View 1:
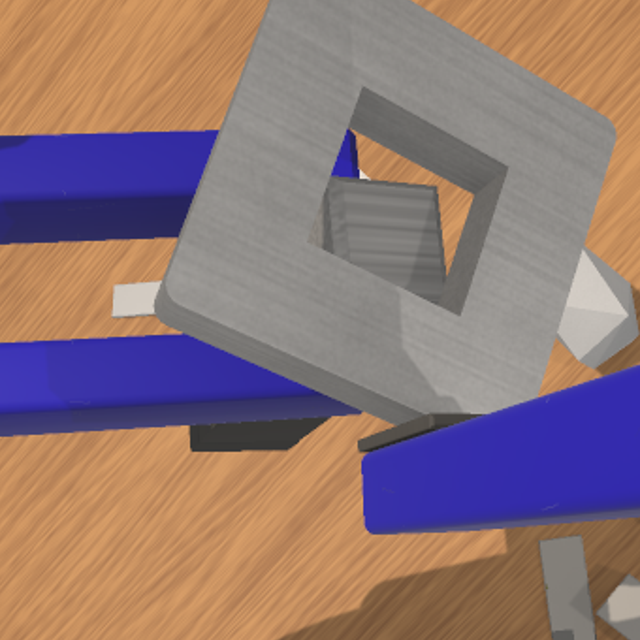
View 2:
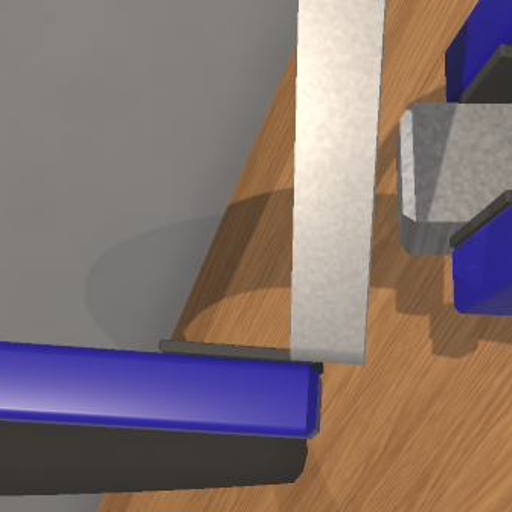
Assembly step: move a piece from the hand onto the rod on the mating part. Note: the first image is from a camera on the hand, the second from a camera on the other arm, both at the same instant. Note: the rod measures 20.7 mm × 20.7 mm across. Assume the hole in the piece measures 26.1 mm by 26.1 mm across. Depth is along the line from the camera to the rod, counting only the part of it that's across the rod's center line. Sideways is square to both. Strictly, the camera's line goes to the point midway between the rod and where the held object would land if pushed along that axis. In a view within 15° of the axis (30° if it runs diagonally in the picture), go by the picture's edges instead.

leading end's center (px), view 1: (382, 229)
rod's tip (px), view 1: (393, 233)
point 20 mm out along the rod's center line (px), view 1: (447, 175)
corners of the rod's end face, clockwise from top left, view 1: (343, 181), (433, 190), (442, 283), (352, 277)
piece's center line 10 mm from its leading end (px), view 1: (407, 206)
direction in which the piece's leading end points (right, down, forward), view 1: [-0.34, 0.04, 0.94]
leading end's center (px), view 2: (375, 167)
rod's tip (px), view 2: (399, 184)
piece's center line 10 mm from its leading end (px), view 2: (319, 161)
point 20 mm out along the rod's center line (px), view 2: (290, 184)
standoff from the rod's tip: 4.4 mm
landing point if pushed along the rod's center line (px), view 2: (400, 167)
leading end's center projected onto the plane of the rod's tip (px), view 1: (372, 240)
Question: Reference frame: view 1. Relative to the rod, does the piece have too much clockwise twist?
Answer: Yes.
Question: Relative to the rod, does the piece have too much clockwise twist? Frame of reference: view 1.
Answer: Yes.
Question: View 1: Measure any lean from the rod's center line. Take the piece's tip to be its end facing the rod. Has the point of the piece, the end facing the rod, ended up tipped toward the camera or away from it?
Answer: Away from it
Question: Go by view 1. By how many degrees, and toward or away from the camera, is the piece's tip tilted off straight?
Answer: 5 degrees, away from the camera.
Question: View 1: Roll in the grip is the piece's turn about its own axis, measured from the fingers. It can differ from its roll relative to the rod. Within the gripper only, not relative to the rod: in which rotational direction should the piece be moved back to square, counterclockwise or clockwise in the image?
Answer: Counterclockwise
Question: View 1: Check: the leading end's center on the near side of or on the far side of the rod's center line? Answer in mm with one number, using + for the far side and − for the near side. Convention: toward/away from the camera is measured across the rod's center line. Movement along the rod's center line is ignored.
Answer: -4.0
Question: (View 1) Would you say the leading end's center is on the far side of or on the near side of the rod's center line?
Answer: near side
